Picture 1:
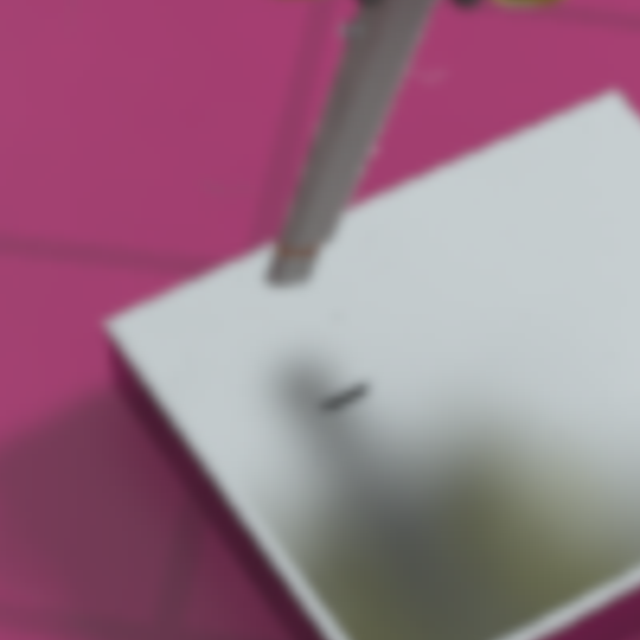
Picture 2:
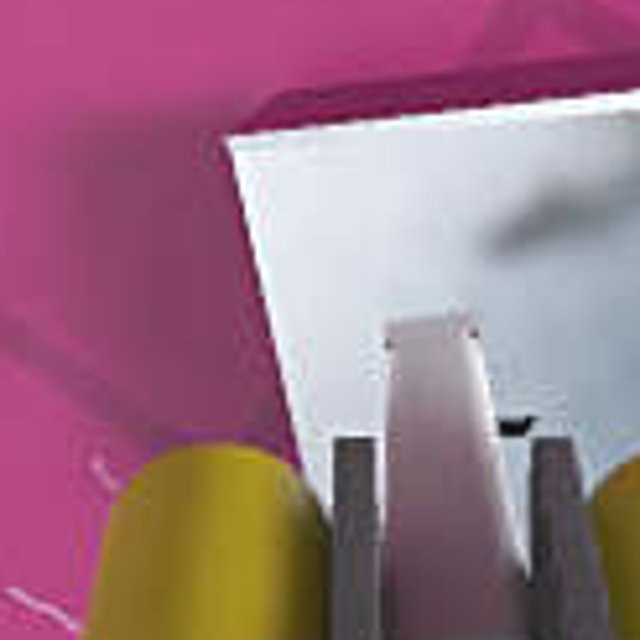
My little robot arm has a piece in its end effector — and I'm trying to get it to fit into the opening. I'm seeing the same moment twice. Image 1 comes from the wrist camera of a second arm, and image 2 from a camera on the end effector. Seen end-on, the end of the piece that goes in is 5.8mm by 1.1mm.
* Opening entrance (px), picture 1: (345, 398)
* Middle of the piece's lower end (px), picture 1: (289, 282)
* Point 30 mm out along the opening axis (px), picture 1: (345, 197)
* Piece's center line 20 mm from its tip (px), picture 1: (348, 128)
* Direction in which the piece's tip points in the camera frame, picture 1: [-0.30, 0.62, 0.72]
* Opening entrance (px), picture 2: (496, 428)
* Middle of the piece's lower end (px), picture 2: (430, 323)
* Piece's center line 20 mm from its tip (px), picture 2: (441, 443)
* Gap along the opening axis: 7.3 mm
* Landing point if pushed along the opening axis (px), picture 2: (464, 282)
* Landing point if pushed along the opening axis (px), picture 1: (290, 328)
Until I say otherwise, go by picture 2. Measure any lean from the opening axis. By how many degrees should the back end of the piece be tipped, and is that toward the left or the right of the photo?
19°, toward the left.
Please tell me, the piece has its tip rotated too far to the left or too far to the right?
Too far to the left.
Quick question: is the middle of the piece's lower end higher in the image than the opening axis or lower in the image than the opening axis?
Higher
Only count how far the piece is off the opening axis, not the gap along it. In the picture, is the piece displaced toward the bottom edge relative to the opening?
No
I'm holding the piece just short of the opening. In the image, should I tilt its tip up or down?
Up
